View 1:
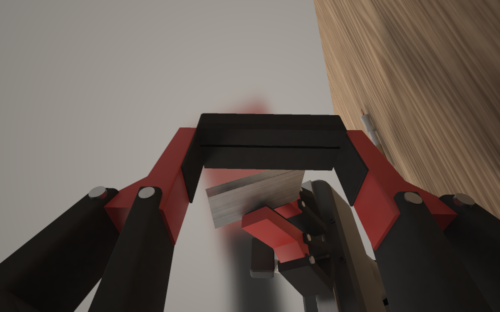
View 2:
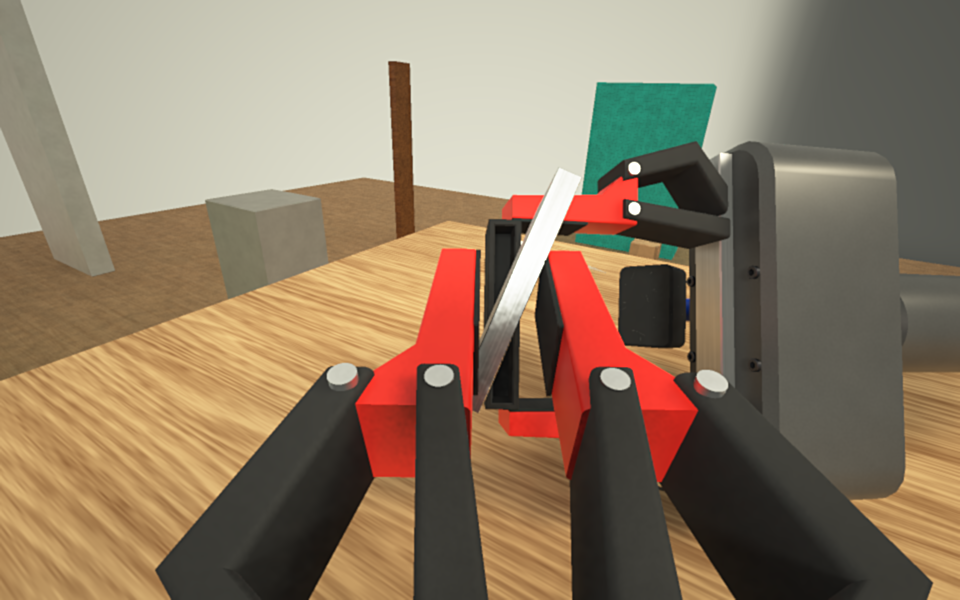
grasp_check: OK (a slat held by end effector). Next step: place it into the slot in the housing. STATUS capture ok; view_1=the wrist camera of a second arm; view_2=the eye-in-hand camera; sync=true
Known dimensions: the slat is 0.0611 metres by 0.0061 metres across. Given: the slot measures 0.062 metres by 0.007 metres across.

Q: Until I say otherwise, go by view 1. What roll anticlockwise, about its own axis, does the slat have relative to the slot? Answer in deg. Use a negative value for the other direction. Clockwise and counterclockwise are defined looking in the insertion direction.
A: -22.7
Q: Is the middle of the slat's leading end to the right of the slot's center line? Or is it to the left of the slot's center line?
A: Left
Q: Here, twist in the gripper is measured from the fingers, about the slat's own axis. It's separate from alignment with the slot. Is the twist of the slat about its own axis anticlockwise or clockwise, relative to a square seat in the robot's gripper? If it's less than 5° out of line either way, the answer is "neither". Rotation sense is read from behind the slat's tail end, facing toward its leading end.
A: Clockwise
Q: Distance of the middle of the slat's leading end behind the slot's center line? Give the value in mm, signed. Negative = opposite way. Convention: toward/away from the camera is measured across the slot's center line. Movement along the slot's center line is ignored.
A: -1
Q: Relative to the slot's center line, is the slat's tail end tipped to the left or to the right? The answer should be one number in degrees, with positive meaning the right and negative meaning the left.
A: -0.1
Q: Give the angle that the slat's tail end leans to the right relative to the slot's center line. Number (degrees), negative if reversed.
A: -0.1
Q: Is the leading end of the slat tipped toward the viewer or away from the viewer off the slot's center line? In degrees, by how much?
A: 2.0° toward
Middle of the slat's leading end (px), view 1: [257, 177]
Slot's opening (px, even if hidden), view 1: [267, 162]
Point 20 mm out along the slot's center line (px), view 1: [265, 185]
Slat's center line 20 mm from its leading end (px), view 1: [257, 196]
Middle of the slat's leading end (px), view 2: [508, 297]
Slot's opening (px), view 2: [503, 313]
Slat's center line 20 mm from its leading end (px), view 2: [513, 293]
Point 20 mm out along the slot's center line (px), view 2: [510, 312]
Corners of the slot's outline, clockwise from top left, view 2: [495, 225], [515, 225], [512, 403], [492, 403]
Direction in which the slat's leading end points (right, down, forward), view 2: [0.00, 0.05, 1.00]
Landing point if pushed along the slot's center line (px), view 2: [504, 299]
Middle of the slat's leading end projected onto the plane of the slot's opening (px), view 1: [258, 162]
